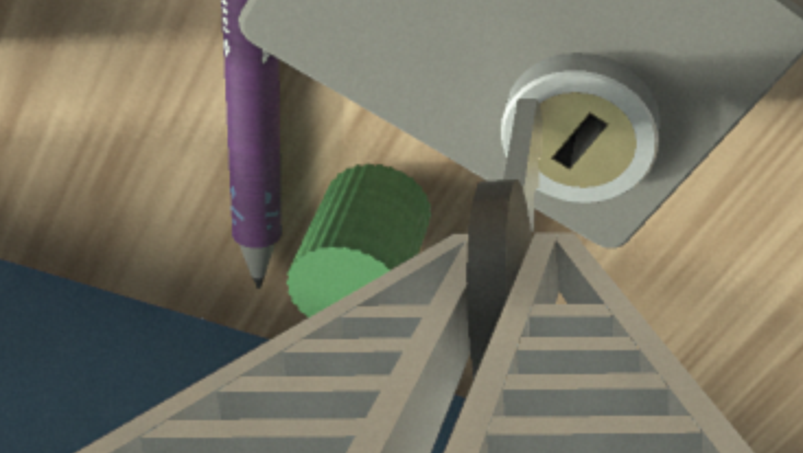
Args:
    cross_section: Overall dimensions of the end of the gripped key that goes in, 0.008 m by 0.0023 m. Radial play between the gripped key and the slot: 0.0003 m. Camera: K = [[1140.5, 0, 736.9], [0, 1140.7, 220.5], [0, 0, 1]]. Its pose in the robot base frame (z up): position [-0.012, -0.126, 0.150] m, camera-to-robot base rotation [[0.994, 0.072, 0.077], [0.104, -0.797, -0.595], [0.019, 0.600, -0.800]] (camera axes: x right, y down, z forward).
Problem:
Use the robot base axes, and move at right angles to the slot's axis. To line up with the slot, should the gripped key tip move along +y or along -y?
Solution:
-y

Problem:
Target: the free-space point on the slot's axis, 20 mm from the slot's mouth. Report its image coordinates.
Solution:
x=562, y=240

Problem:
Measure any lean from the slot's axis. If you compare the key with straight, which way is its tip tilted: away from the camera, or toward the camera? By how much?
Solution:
Away from the camera, 3.6 degrees

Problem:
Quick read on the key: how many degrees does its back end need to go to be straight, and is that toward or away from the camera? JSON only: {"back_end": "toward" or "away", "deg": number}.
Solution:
{"back_end": "away", "deg": 3.6}

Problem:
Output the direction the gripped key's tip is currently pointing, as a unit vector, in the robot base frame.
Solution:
[-0.05, -0.05, -1.00]

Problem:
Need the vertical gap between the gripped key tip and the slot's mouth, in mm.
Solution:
0.3 mm

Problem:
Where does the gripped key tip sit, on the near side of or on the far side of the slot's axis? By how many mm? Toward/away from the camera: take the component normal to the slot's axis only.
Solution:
near side, 2.3 mm

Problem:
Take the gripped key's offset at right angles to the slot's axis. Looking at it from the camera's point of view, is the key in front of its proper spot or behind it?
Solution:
front

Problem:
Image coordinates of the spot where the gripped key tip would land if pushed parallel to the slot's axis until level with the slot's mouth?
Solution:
x=532, y=115

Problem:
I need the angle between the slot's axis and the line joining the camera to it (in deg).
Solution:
33.4°

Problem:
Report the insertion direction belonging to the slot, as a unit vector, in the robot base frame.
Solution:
[0.00, 0.00, -1.00]

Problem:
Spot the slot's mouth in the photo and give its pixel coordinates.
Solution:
x=579, y=141

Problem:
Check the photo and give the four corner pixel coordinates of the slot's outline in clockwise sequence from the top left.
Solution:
x=589, y=111, x=609, y=124, x=569, y=170, x=550, y=158

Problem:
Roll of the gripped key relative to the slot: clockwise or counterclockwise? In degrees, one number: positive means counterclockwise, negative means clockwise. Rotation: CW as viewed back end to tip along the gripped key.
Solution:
38.4

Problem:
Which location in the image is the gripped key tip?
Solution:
x=532, y=116

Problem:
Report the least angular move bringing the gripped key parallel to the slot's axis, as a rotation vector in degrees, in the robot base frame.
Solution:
[3, -3, 0]

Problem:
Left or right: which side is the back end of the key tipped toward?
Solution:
Right

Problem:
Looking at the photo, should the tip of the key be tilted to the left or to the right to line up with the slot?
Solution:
To the right.

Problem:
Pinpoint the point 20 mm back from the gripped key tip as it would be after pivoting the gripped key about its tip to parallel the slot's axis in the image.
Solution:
x=508, y=214

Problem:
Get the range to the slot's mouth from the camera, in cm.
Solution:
14.3 cm

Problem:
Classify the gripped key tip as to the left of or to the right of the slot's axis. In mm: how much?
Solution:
left, 6.2 mm

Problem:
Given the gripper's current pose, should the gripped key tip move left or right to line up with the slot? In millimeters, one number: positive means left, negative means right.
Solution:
-6.2

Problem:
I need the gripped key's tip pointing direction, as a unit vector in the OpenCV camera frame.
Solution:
[-0.08, -0.56, 0.83]

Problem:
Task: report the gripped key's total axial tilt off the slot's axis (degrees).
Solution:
4.4°

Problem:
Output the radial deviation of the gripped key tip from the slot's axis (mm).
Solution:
6.6 mm
